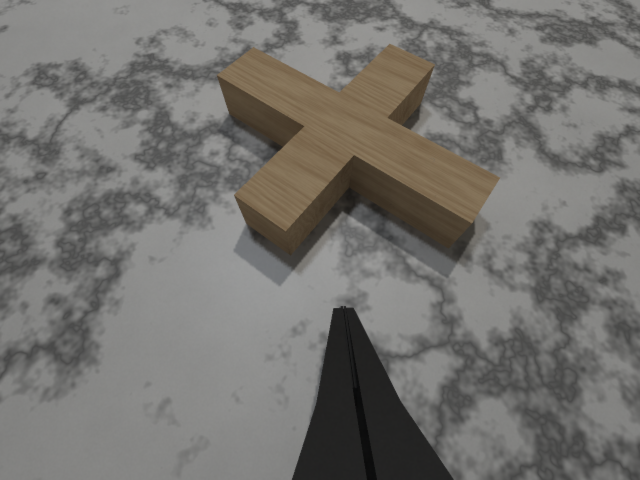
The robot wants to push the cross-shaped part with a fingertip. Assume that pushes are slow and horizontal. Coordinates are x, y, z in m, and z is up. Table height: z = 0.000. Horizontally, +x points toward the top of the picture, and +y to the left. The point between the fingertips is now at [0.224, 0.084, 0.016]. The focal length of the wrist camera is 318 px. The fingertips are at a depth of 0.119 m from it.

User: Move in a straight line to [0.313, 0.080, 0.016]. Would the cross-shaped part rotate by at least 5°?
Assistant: No

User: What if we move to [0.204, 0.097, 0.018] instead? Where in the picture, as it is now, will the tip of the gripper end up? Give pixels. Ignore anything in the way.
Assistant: [306, 371]

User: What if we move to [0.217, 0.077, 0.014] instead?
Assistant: [361, 333]
